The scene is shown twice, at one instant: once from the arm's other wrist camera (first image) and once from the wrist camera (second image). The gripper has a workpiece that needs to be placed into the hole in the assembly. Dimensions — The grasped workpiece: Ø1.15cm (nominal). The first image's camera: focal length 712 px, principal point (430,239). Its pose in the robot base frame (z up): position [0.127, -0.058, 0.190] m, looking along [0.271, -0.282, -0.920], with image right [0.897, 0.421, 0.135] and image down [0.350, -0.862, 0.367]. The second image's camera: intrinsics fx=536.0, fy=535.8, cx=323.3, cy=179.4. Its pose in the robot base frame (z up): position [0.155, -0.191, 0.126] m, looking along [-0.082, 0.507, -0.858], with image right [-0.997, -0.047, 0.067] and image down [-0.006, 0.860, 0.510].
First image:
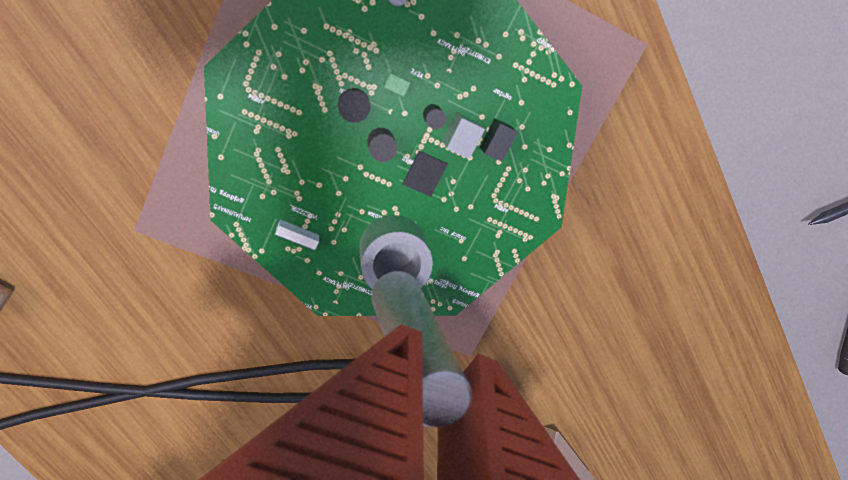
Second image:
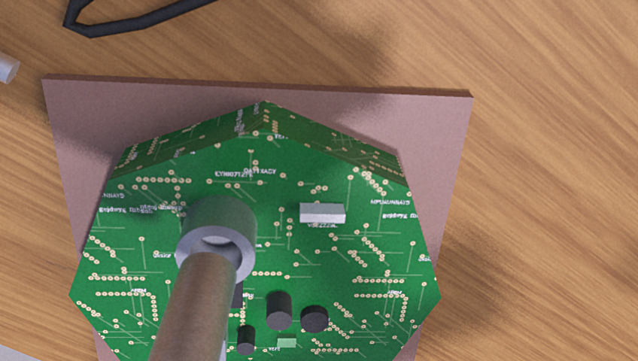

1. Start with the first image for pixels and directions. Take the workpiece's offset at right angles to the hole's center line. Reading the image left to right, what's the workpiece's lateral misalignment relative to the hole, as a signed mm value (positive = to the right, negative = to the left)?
-1.8 mm

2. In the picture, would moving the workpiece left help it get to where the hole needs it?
No

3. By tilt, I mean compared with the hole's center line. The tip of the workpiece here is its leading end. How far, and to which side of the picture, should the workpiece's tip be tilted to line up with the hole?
5° to the right

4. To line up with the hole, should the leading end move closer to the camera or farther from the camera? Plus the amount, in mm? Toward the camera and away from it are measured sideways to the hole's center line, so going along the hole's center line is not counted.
2.9 mm closer

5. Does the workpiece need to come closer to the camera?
Yes.
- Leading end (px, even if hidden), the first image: (395,293)
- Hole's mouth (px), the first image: (397,265)
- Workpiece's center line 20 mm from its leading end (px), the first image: (412,333)
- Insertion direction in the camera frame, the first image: [-0.14, -0.37, 0.92]
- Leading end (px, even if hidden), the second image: (209,271)
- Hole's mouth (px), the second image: (215,257)
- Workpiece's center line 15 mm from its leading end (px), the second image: (192,329)
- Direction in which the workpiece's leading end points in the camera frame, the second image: [0.01, -0.55, 0.84]
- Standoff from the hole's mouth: 8.6 mm
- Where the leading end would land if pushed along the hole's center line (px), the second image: (213,245)
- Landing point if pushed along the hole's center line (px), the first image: (392,277)
